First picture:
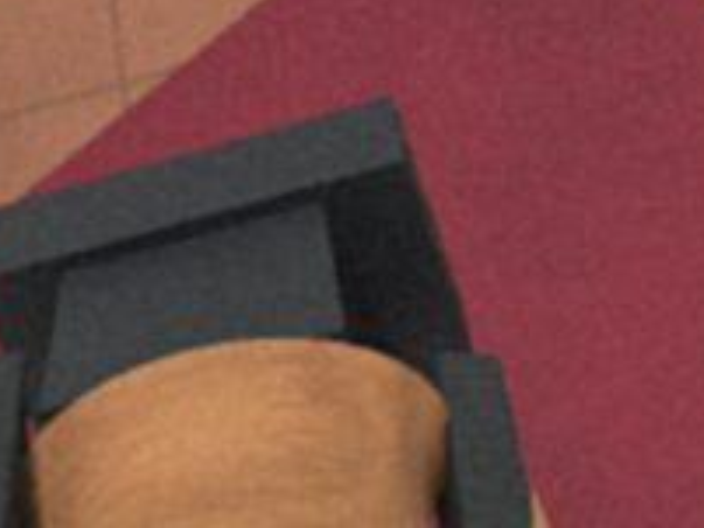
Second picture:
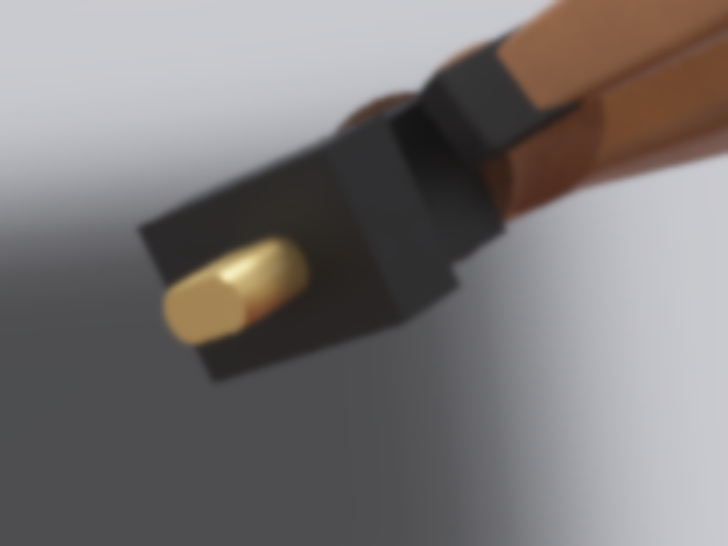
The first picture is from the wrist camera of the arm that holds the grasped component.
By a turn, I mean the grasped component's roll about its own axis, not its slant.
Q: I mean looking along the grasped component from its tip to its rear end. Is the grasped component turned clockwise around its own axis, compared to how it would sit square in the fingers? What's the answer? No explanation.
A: Yes

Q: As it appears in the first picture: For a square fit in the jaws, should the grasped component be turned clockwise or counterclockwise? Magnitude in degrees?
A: Clockwise, 18°
